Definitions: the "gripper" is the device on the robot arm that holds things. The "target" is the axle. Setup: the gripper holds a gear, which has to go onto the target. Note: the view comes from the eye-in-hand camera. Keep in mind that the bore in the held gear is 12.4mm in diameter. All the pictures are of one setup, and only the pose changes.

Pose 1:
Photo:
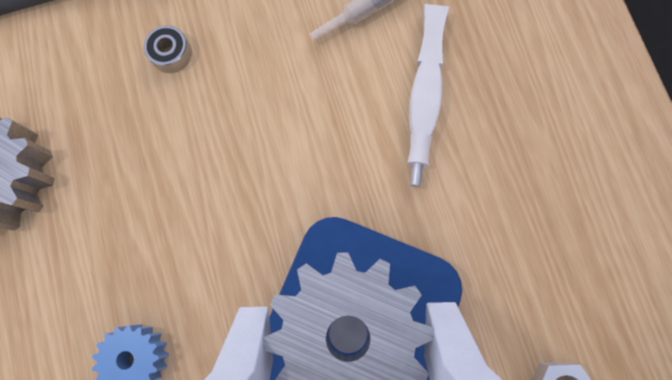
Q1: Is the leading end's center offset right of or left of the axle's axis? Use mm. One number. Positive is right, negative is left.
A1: 0.0

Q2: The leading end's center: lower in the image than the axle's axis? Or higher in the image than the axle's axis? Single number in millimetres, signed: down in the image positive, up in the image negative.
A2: 0.1

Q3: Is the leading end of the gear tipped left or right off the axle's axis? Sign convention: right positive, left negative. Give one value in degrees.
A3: -1

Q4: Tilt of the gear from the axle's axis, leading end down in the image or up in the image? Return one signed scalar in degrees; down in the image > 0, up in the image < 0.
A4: 0

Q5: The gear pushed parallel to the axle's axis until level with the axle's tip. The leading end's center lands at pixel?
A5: [348, 333]

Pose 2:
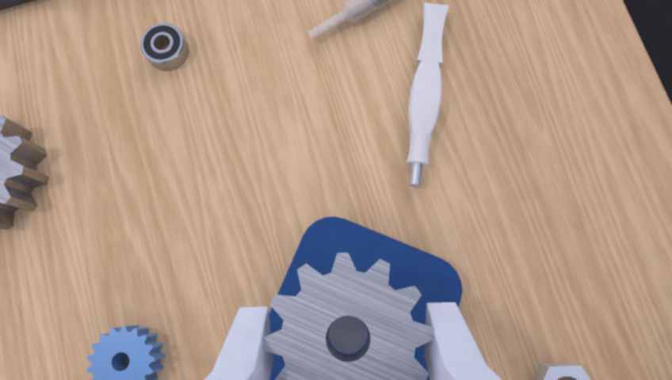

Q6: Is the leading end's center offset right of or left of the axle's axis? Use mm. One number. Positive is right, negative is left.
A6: 0.0

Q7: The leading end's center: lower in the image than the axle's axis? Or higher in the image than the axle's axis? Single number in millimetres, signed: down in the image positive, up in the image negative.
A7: 0.0

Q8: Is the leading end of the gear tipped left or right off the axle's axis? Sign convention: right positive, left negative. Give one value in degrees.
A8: 0

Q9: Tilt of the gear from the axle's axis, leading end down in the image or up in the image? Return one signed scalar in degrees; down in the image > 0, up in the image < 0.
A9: 0

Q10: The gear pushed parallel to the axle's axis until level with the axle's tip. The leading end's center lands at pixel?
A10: [347, 333]
